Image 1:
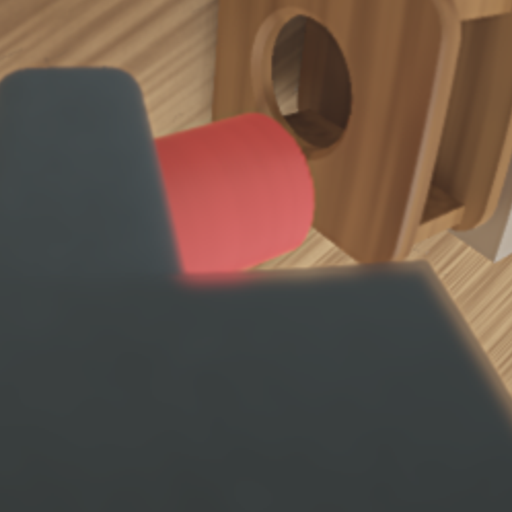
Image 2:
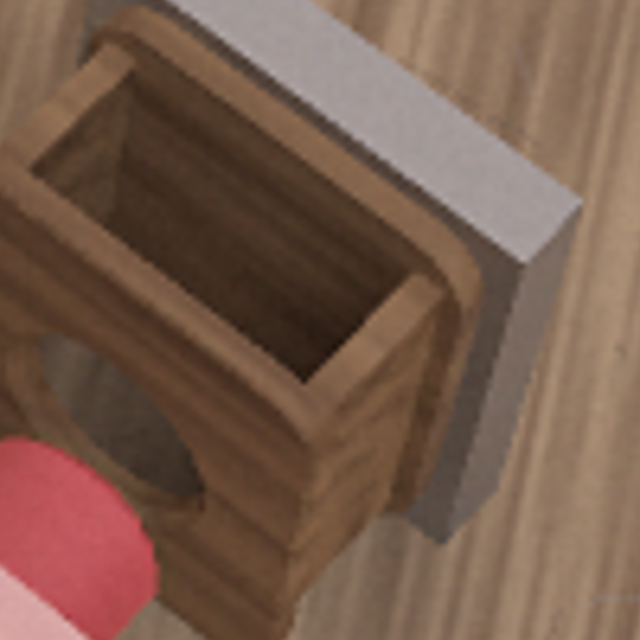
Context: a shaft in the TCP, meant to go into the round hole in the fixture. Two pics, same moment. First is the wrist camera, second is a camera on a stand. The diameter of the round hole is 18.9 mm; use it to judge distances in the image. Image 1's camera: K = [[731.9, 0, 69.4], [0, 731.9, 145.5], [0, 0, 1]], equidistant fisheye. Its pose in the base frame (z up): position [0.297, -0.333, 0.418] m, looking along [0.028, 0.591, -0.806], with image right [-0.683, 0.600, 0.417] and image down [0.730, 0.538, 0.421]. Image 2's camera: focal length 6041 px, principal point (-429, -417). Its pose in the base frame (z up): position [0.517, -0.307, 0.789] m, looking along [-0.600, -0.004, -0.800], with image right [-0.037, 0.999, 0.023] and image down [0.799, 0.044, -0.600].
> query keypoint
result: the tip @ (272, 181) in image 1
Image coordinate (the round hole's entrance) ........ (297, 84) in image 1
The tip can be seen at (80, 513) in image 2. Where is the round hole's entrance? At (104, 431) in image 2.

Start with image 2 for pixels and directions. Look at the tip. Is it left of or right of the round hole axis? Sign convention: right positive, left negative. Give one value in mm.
3.2
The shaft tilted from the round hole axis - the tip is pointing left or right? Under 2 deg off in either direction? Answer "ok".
ok
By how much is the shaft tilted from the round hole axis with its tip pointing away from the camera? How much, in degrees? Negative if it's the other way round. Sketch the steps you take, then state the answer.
If it were straight, the shaft would be seen about 65° from end-on
It's seen about 64° from end-on
Its rear end leans 65 - 64 = 1° towards the camera, so its tip points away from the camera
So: 1
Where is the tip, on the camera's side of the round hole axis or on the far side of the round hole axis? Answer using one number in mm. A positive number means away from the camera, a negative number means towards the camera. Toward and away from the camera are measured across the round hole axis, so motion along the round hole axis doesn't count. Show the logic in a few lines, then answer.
Image 2: tip at (80, 513), round hole at (104, 431)
Image 1: tip at (272, 181), round hole at (297, 84)
Let g be the gap along the axis, d the offset away from image 2's camera, and s the offset to the right in image 2
s ≈ 3.2 mm
In image 2 it looks 6.0 mm out along the axis: 0.9 g + 0.43 d = 6.0
In image 1 it looks 10.7 mm across the axis (down is positive): -0.71 d + 0.71 s = 10.7
Solving: g = 12.3 mm, d = -11.9 mm
So: -11.9
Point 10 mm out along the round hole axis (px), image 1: (239, 97)
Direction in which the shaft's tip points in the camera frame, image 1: [0.90, -0.23, 0.36]
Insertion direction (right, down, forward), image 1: [0.91, -0.21, 0.36]
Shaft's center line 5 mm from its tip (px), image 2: (41, 554)
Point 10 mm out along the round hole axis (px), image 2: (27, 510)
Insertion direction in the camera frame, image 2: [0.67, -0.58, 0.45]
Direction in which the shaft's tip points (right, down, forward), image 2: [0.66, -0.58, 0.47]
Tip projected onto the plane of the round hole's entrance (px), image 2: (177, 414)
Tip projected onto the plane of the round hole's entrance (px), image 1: (344, 159)
